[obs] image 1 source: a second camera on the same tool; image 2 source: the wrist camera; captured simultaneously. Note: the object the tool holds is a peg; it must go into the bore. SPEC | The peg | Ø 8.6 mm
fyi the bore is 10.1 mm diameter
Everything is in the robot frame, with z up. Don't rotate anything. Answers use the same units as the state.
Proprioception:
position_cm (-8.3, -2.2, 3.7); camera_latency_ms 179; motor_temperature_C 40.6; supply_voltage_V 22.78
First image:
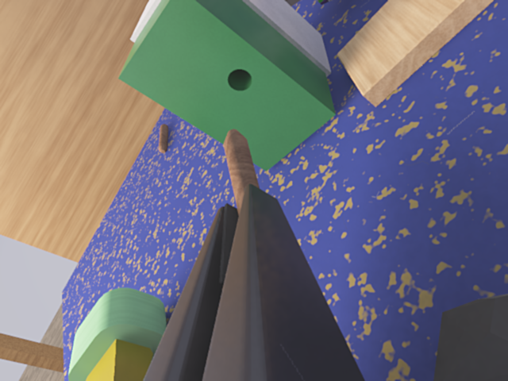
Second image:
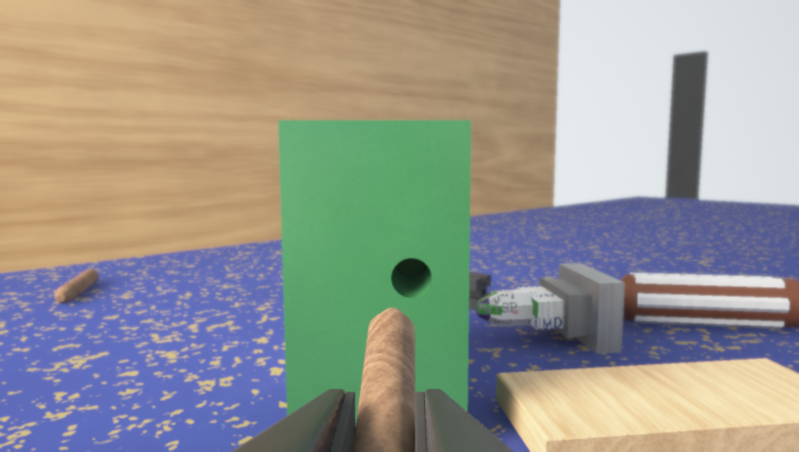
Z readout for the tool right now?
3.7 cm
